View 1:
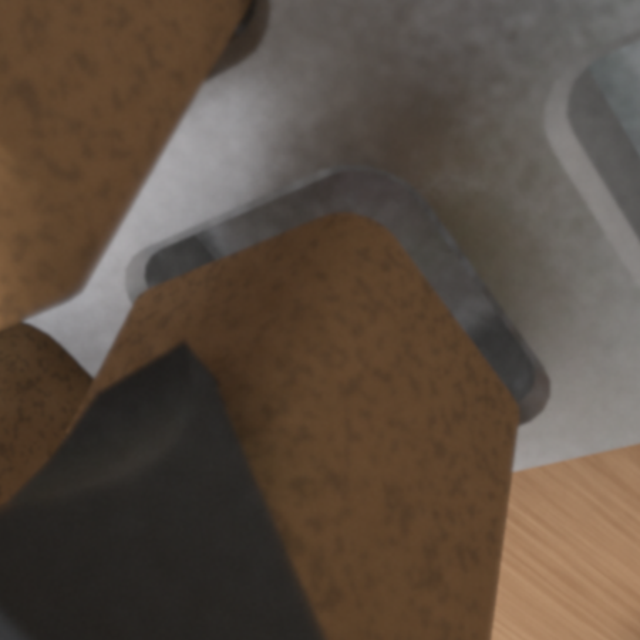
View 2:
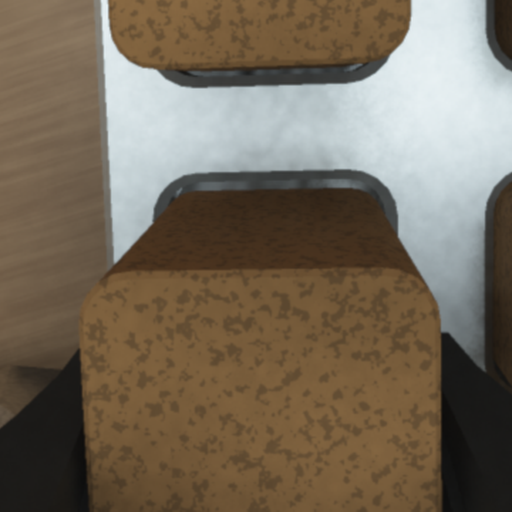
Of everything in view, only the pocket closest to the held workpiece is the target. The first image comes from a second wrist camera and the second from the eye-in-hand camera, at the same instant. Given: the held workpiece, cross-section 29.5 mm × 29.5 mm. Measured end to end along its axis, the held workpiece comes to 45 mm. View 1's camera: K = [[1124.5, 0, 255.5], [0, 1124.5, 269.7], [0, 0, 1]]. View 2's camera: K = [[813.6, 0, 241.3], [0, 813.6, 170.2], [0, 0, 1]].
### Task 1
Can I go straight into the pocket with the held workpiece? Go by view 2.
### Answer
Yes. It's lined up and straight, so guide it straight in.
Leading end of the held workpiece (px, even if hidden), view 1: [322, 361]
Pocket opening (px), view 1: [331, 338]
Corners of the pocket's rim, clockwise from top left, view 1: [118, 274], [378, 162], [554, 405], [295, 472]
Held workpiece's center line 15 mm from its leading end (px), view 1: [283, 483]
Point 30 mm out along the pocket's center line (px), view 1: [245, 604]
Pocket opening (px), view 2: [275, 291]
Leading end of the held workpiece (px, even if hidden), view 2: [274, 295]
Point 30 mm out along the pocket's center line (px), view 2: [268, 367]
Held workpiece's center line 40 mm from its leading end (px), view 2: [262, 421]
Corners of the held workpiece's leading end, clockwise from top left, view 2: [167, 194], [378, 190], [380, 394], [176, 395]
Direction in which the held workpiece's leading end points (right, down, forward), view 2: [0.07, -0.13, 0.99]
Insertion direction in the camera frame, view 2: [0.07, -0.12, 0.99]
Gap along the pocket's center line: 3 mm
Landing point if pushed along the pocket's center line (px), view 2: [275, 289]
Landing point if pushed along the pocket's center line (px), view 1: [329, 340]
